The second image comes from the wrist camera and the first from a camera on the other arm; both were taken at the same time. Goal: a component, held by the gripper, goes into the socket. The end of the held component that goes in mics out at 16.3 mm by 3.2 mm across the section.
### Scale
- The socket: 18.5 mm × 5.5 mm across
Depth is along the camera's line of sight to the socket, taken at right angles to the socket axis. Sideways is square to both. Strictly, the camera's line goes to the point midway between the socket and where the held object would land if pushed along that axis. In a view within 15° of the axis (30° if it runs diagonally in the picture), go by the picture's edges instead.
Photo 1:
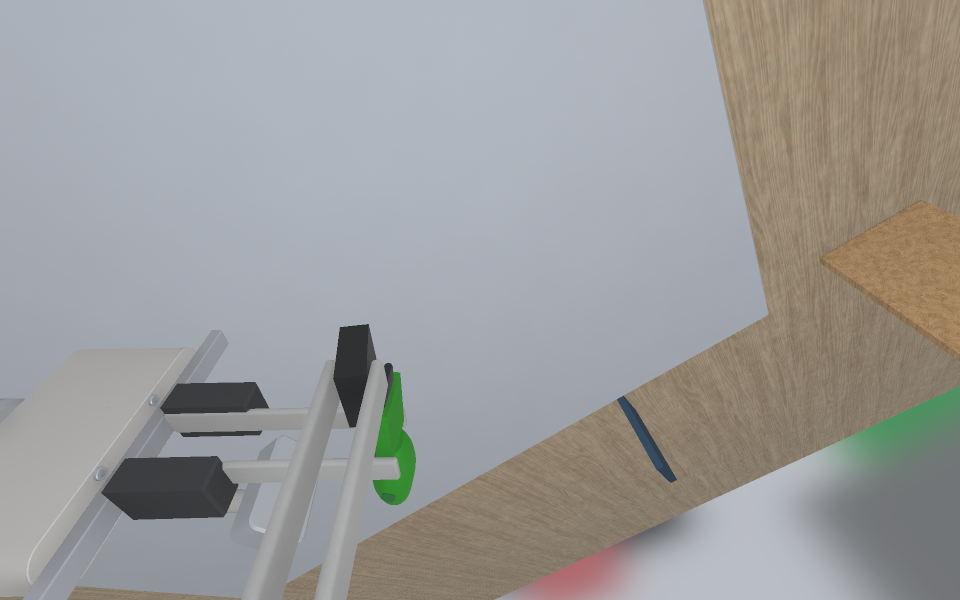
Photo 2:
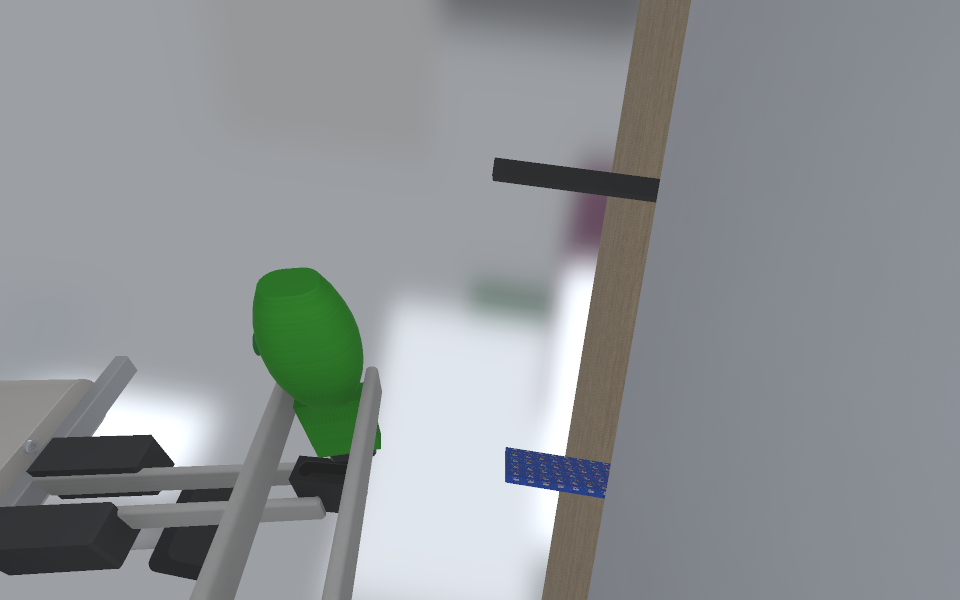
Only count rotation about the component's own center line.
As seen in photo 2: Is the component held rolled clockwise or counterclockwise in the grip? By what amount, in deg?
Counterclockwise, 6°
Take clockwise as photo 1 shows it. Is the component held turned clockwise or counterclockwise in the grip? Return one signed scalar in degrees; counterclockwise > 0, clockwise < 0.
-6
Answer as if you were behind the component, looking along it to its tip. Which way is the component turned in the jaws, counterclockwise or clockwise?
Counterclockwise
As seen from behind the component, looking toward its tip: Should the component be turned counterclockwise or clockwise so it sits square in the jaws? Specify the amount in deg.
Clockwise, 6°
